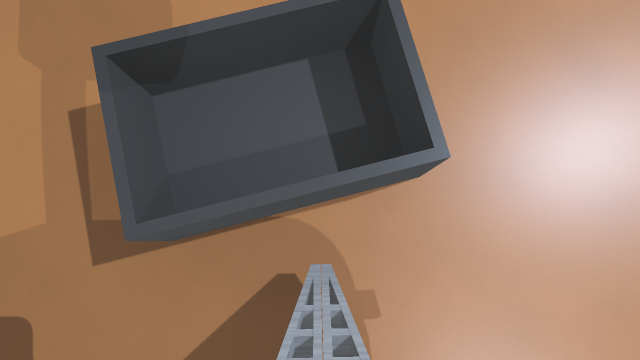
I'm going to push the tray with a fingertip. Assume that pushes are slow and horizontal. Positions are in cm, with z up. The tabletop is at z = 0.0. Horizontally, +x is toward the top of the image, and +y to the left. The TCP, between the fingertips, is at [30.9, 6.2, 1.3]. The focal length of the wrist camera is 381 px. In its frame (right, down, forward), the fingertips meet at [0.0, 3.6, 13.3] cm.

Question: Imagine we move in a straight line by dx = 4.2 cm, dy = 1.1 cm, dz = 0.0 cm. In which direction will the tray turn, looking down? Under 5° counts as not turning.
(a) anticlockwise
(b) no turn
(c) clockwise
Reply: b

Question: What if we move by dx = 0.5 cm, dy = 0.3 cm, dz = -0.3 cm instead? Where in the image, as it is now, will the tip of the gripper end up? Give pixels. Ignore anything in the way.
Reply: [311, 268]

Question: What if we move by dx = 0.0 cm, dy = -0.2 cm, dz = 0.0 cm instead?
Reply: [328, 282]
